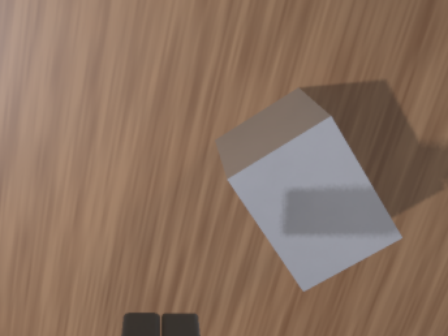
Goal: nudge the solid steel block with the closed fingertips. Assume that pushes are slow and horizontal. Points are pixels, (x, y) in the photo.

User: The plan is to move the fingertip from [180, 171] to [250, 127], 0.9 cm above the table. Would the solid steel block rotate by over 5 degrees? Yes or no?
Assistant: Yes
